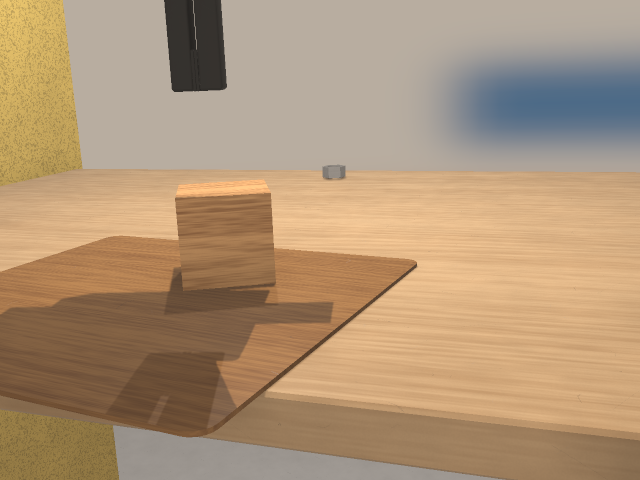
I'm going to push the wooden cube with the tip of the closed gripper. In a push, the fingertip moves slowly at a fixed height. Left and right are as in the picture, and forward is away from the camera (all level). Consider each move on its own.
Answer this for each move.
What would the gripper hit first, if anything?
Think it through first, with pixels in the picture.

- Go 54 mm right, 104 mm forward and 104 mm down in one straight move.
Path of the gripper's tip: (199, 90) to (301, 221)
Height above the table: 126 mm to 22 mm
After 100 mm, a finger hits the wooden cube at (265, 182).
Answer: The wooden cube

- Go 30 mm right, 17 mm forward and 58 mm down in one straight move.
Path of the gripper's tip: (199, 90) to (258, 180)
Height above the table: 126 mm to 67 mm
Nothing is in the way.
Answer: Nothing

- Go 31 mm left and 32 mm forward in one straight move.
Path of the gripper's tip: (199, 90) to (159, 91)
Height above the table: 126 mm to 126 mm
Nothing is in the way.
Answer: Nothing

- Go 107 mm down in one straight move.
Path of the gripper's tip: (199, 90) to (213, 262)
Height above the table: 126 mm to 19 mm
After 67 mm, a finger hits the wooden cube at (187, 199).
Answer: The wooden cube

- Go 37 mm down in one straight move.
Path of the gripper's tip: (199, 90) to (204, 153)
Height above the table: 126 mm to 88 mm
Nothing is in the way.
Answer: Nothing
